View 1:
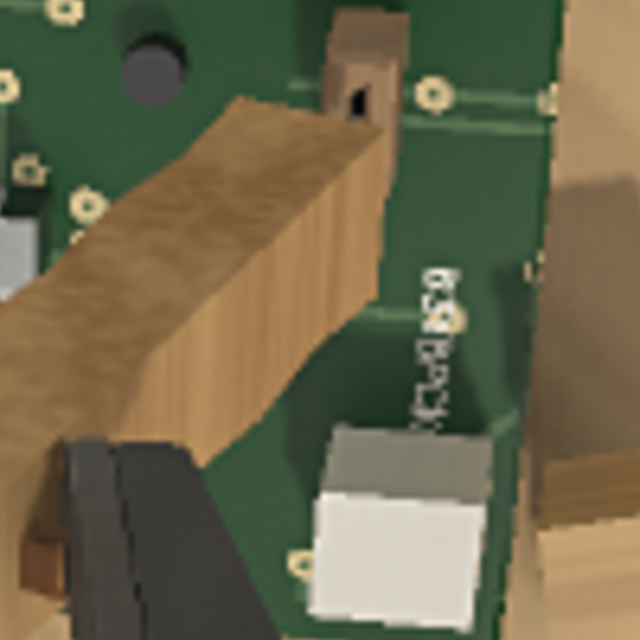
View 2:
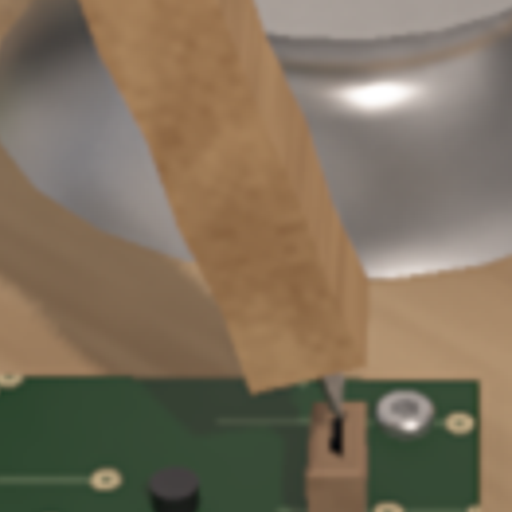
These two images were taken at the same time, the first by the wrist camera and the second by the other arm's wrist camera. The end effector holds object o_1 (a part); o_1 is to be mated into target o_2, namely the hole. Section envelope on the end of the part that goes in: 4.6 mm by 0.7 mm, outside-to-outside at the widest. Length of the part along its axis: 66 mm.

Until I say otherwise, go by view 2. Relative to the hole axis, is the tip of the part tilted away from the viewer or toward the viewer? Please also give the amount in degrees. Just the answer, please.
0 degrees
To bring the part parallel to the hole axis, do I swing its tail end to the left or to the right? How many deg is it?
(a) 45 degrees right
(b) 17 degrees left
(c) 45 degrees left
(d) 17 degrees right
d
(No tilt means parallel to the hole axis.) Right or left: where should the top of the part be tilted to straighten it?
right
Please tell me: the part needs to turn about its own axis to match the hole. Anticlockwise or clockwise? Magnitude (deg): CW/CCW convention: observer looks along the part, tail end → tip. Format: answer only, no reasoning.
0 degrees
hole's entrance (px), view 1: [356, 128]
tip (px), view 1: [351, 154]
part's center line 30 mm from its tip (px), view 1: [67, 420]
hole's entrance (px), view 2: [336, 434]
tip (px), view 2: [337, 398]
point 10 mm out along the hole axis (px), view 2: [333, 317]
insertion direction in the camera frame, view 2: [-0.04, 0.78, 0.62]
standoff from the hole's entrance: 3.2 mm
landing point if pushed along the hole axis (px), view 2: [338, 434]
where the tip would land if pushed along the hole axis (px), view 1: [358, 128]
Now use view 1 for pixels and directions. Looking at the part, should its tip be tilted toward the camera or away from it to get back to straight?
away
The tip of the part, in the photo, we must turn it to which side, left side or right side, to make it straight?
left
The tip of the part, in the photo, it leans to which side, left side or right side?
right
